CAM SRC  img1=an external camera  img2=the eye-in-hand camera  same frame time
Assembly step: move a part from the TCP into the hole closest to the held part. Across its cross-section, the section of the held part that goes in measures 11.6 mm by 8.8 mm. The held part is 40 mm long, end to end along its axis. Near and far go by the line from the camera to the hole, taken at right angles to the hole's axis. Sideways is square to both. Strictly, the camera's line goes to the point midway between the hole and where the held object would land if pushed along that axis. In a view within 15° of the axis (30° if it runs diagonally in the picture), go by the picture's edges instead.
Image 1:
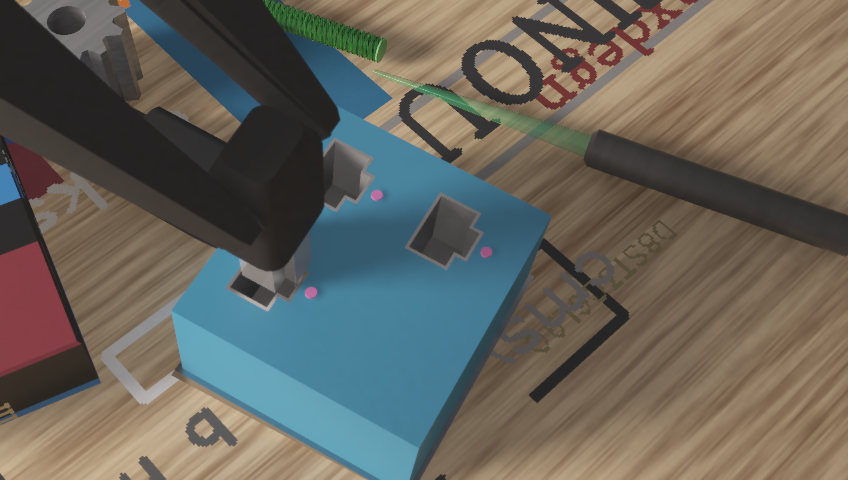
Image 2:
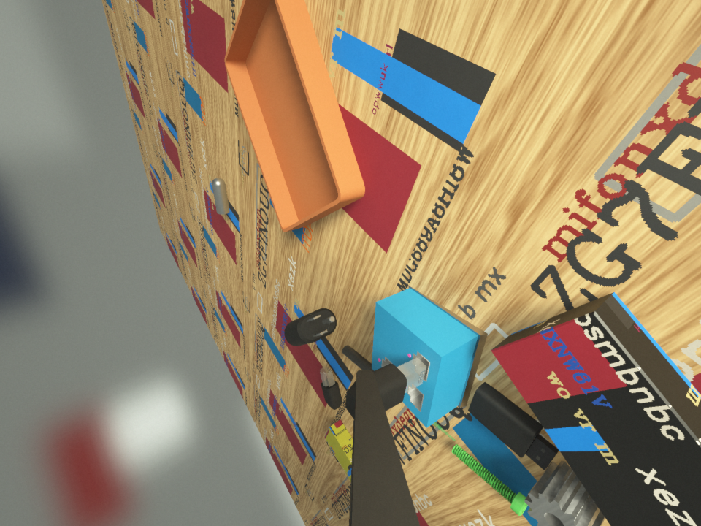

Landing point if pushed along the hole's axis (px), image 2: [420, 370]
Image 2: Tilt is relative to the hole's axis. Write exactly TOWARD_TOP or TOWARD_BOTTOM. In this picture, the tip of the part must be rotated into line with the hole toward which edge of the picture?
TOWARD_TOP
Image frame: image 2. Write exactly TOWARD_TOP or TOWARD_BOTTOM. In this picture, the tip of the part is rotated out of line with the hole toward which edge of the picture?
TOWARD_BOTTOM
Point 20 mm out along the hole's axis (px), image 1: [266, 211]
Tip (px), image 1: [276, 257]
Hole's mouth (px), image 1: [267, 269]
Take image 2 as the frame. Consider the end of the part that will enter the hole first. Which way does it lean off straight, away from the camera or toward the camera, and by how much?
Away from the camera, 4°
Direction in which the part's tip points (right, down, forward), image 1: [-0.06, 0.42, 0.91]
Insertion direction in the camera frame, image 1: [-0.10, 0.48, 0.87]
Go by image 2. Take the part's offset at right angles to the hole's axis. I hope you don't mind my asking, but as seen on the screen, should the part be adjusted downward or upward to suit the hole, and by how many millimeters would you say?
Upward, 1.1 mm
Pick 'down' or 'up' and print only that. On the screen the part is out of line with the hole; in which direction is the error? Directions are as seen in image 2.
down
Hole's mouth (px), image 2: [421, 366]
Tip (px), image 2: [420, 370]
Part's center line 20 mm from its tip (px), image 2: [388, 386]
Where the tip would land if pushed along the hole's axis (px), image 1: [276, 259]
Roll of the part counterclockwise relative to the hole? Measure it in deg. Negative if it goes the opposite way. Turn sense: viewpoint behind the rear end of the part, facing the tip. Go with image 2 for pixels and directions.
0
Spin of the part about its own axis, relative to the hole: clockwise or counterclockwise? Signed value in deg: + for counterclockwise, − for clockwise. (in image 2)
0
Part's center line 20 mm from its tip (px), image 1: [270, 206]
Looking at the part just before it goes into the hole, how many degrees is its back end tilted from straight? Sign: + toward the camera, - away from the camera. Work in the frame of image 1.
+4°
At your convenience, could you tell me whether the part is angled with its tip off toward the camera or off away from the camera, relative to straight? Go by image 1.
Away
